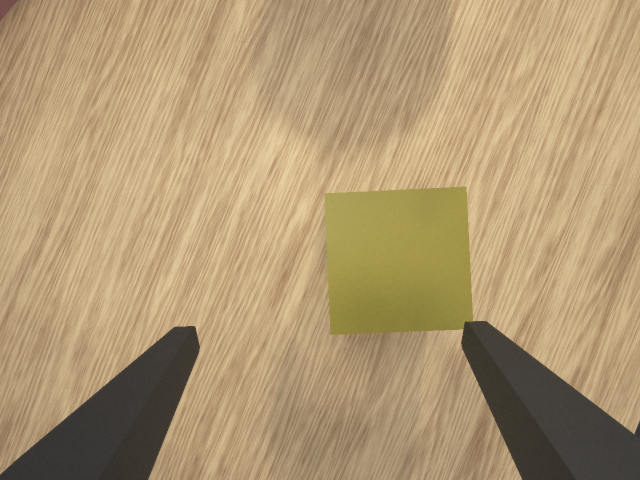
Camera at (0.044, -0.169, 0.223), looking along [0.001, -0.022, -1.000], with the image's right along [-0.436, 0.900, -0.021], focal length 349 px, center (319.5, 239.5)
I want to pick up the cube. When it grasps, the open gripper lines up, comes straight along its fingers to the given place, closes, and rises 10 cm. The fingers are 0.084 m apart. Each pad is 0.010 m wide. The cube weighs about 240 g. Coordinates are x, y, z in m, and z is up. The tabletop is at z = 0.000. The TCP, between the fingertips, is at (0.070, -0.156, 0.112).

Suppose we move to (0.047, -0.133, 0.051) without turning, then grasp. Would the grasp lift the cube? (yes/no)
yes

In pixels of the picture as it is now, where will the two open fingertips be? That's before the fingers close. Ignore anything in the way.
(305, 282) and (478, 279)

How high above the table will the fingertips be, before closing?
0.051 m

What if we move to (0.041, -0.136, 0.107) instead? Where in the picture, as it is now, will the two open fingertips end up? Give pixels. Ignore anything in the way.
(295, 281) and (553, 276)

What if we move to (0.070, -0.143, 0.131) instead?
(212, 378) and (534, 373)

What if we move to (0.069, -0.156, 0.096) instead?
(214, 323) and (447, 318)

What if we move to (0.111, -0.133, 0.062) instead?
(242, 410) and (426, 408)
